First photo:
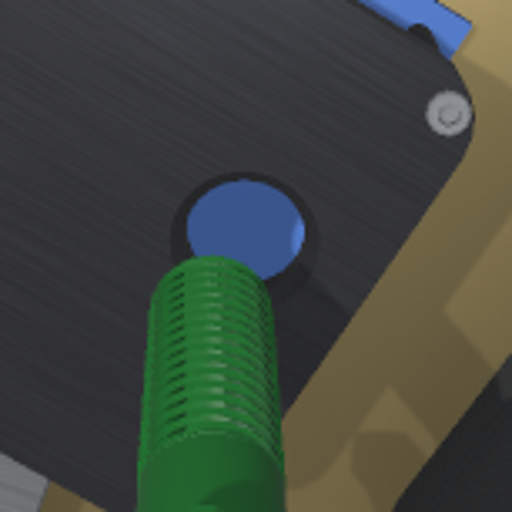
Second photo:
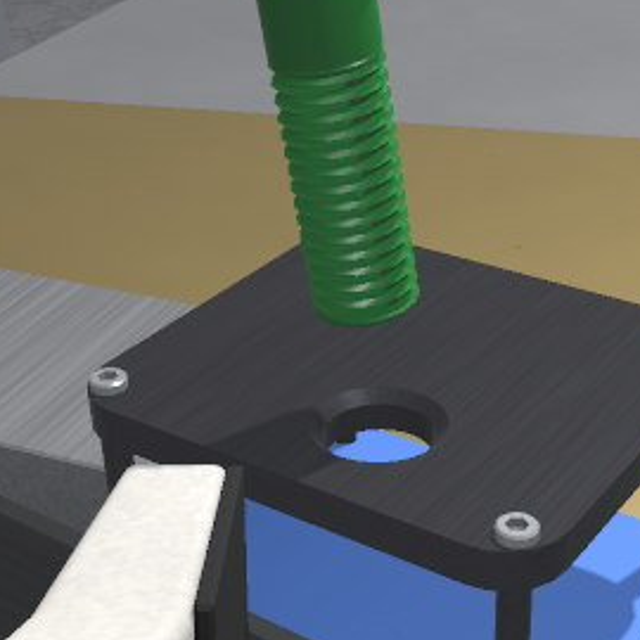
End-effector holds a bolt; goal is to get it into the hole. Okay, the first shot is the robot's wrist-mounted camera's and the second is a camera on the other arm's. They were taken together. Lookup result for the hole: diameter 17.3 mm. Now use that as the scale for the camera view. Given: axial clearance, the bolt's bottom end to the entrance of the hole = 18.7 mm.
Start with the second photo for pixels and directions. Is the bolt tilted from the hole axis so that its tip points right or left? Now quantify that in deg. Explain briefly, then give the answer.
Tip at (366, 301)
30 mm back along its center line: (335, 110)
If it were straight, that would be at (362, 105)
The difference has a component of 27.0 px left
At about 7.38 px/mm, that's 27.0 / 7.38 = 3.7 mm
Its rear end leans asin(3.7 / 30) = 7° that way, so its tip points right
So: right, 7°

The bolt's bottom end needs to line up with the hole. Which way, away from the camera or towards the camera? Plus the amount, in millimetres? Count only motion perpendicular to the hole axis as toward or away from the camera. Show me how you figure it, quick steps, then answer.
The second photo: tip at (366, 301), hole at (378, 422)
The first photo: tip at (211, 306), hole at (244, 243)
Let g be the gap along the axis, d the offset away from the second photo's camera, and s the offset to the right in the second photo
s ≈ -1.4 mm
In the second photo it looks 17.8 mm out along the axis: 0.84 g + 0.54 d = 17.8
In the first photo it looks -3.7 mm across the axis (right is positive): -0.99 d - 0.12 s = -3.7
Solving: g = 18.7 mm, d = 3.9 mm
So: towards, 3.9 mm

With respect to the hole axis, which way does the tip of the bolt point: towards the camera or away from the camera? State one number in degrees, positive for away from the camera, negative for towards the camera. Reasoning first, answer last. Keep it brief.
If it were straight, the bolt would be seen about 63° from end-on
It's seen about 60° from end-on
Its rear end leans 63 - 60 = 3° towards the camera, so its tip points away from the camera
So: 3

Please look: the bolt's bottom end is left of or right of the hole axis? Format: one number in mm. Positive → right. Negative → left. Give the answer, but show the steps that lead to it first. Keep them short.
Tip at (366, 301), hole at (378, 422)
Gap along the axis ≈ 18.7 mm
Pushed straight in, it lands at (369, 409)
Its miss has a component of 9.4 px left
Scale that way ≈ 6.55 px/mm
Offset = 9.4 / 6.55 = 1.4 mm
So: -1.4
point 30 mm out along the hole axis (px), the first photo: (237, 332)
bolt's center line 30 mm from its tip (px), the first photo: (211, 446)
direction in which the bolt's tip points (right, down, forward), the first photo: [0.00, -0.41, 0.91]
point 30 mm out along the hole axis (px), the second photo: (375, 242)
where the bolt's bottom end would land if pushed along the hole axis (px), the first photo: (217, 253)

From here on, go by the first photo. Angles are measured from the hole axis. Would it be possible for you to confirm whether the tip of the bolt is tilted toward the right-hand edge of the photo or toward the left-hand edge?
It is tilted toward the left-hand edge.

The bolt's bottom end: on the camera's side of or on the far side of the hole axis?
far side

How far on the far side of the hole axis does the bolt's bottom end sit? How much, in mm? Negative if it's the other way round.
2.0
